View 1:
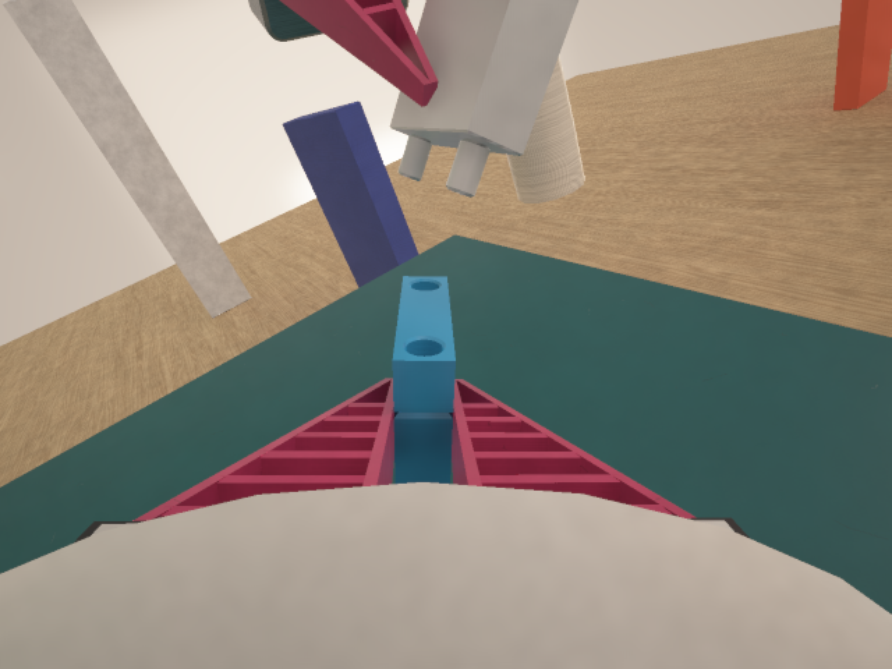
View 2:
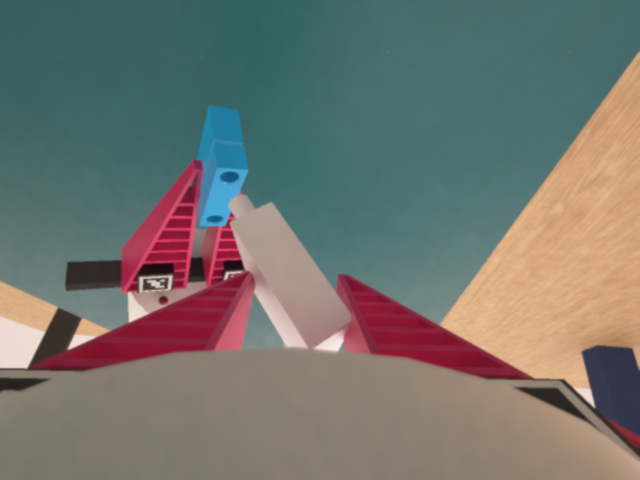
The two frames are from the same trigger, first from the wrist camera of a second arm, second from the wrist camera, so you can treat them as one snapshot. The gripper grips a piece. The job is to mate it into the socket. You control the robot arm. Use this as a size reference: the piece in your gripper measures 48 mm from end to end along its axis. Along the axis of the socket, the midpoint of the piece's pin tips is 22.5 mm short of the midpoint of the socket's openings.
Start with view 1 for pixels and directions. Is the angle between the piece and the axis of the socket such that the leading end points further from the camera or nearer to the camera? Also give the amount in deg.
Nearer, 11 degrees

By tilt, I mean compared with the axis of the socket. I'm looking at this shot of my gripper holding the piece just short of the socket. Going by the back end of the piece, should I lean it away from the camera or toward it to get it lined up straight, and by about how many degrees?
Toward the camera, 11°

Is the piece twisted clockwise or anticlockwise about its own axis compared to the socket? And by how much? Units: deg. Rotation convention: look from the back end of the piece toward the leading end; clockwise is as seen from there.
Anticlockwise, 20 degrees

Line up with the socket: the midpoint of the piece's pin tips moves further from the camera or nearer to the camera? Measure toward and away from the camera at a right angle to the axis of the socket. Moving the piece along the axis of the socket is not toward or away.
Nearer

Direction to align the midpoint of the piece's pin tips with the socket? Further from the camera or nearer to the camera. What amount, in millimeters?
Nearer, 19.2 mm

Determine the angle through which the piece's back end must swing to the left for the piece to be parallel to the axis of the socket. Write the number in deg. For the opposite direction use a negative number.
18

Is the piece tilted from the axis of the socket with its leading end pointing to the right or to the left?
Left

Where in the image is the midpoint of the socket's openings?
(424, 311)

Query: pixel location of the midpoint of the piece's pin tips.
(431, 184)

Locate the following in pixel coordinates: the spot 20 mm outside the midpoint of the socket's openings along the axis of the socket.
(425, 216)

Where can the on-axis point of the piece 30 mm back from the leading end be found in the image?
(476, 43)

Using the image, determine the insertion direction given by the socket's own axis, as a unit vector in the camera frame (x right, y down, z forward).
[-0.03, 0.89, 0.46]

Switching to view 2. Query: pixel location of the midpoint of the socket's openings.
(221, 200)

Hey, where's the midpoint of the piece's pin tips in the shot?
(244, 227)

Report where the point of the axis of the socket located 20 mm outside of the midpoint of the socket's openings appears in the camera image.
(227, 246)

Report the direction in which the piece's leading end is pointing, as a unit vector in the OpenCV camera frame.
[-0.55, -0.75, 0.37]

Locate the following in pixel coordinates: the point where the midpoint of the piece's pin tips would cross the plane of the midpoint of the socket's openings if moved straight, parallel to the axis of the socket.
(235, 171)

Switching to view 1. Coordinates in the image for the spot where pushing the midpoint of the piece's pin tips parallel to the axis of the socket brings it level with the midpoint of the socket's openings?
(429, 278)
